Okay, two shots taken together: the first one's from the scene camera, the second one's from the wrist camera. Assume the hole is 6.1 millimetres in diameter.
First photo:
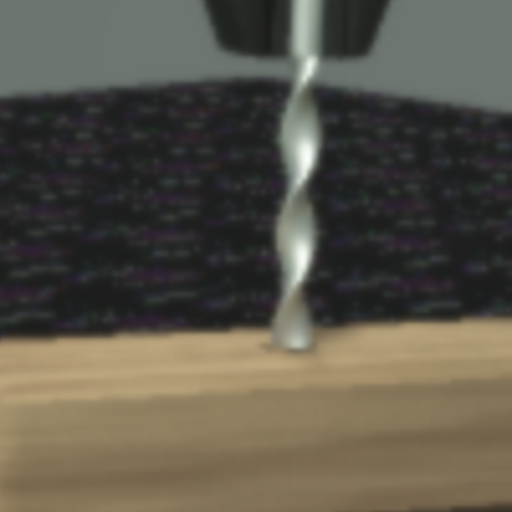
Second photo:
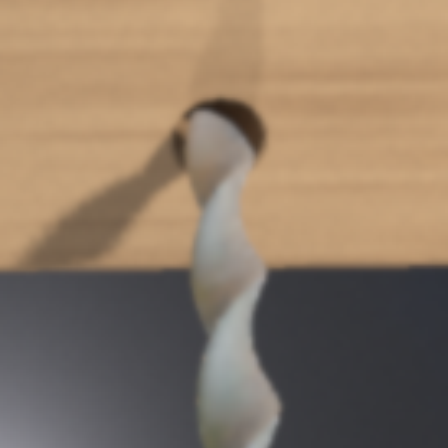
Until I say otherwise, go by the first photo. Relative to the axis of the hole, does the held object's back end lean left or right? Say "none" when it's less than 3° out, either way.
none
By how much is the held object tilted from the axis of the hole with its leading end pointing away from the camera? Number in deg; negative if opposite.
-4
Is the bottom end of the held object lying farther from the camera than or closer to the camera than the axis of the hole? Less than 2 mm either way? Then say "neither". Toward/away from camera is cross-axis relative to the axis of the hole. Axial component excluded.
neither
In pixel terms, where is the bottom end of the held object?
(291, 345)
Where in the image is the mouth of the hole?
(287, 346)
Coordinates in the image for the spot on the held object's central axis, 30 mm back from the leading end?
(302, 76)
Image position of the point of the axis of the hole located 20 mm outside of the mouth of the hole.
(294, 168)
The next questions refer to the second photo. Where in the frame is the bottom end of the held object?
(218, 131)
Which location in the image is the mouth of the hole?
(218, 139)
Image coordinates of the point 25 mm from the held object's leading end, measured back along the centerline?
(238, 405)
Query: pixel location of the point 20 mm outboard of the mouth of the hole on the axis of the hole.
(247, 334)
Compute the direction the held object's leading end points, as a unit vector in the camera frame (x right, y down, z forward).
[0.01, -0.51, 0.86]
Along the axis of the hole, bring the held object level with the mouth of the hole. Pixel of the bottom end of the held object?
(217, 129)
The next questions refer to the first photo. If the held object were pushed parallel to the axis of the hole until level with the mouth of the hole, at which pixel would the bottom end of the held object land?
(291, 347)
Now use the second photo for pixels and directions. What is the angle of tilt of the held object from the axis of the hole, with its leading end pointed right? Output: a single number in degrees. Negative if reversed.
2
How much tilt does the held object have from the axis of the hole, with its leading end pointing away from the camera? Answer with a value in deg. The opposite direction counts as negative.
-3
